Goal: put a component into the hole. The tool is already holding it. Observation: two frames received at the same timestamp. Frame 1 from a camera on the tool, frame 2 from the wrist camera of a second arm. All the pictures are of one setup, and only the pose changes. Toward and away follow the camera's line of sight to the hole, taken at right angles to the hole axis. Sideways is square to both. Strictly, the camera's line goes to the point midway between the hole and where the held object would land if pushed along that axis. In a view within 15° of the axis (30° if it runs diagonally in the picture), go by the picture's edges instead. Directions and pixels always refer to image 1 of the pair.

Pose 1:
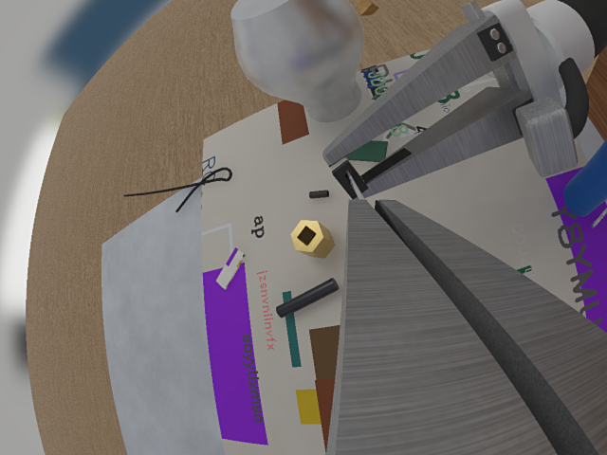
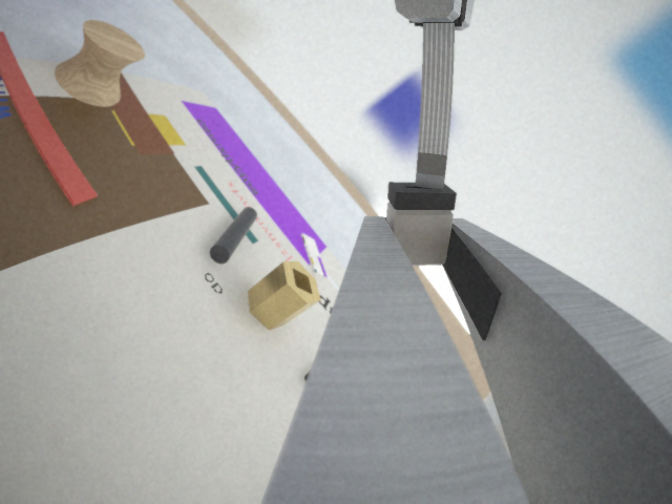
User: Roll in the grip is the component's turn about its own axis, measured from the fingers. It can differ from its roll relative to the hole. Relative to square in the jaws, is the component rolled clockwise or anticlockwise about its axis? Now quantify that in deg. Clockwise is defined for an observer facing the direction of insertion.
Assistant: 21° anticlockwise
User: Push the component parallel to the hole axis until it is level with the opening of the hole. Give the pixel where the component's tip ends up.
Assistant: (349, 177)
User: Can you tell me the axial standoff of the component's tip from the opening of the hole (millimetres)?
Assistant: 0.2

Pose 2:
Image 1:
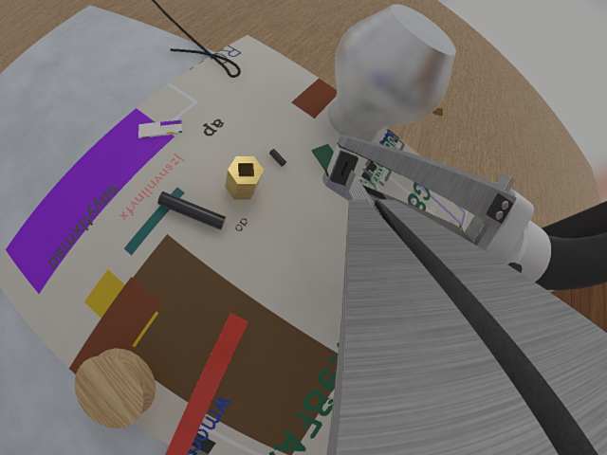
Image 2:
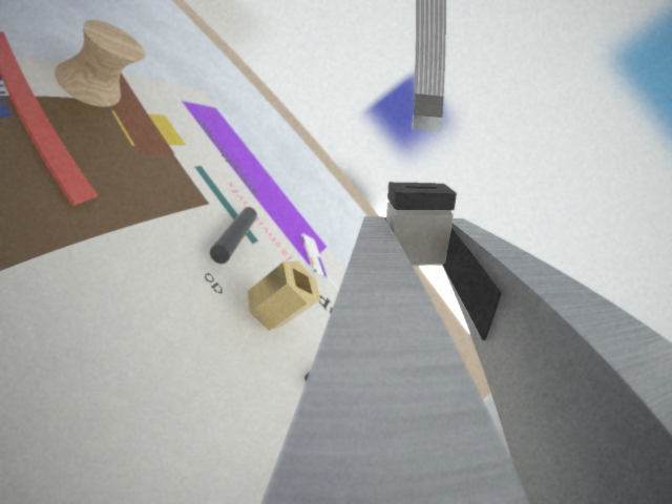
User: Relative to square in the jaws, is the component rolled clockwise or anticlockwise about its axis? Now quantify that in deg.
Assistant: 19° clockwise
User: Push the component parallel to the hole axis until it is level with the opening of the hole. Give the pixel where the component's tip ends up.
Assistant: (344, 169)
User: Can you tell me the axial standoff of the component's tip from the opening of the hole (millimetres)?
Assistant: 16.5

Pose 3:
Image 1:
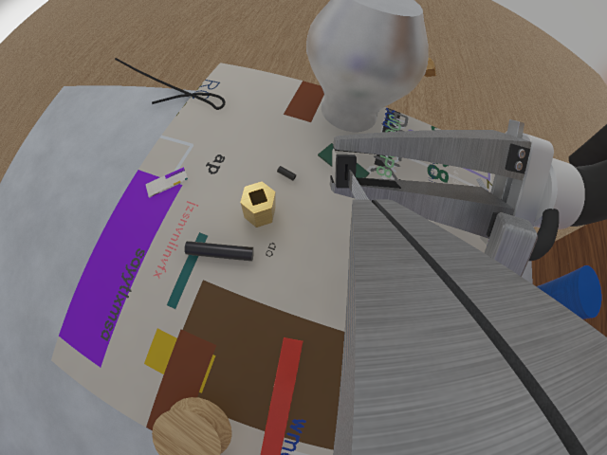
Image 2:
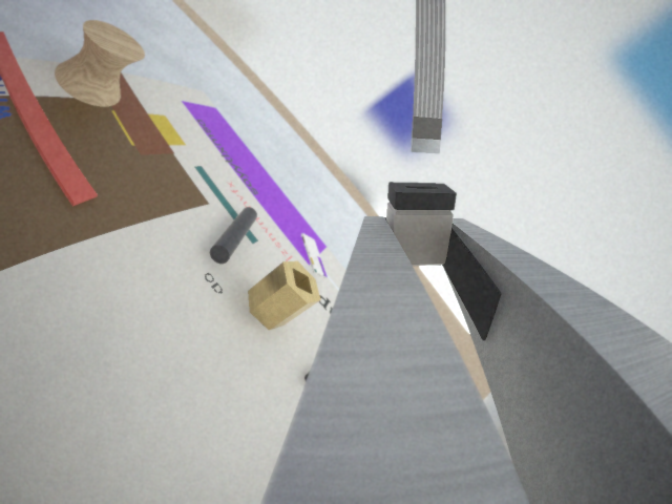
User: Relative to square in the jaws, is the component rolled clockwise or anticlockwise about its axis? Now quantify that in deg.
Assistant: 0°
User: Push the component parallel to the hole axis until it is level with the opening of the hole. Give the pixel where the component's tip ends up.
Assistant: (346, 172)
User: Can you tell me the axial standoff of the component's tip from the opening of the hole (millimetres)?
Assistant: 10.2

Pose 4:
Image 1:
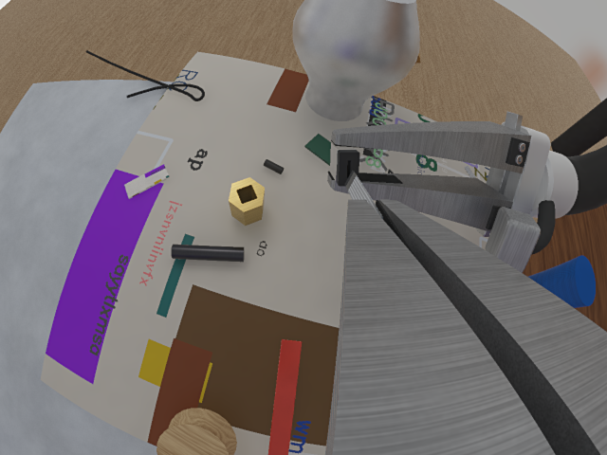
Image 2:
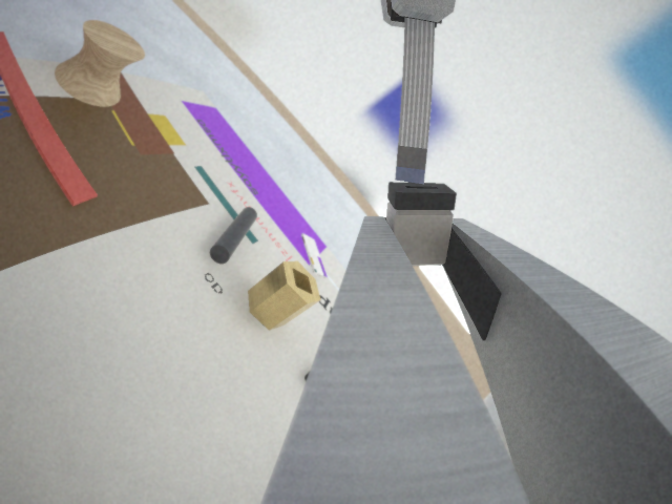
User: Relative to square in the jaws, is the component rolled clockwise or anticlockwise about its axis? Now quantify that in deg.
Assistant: 26° clockwise
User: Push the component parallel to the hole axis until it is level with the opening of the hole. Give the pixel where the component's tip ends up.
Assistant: (348, 176)
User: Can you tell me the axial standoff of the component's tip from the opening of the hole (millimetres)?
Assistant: 1.5
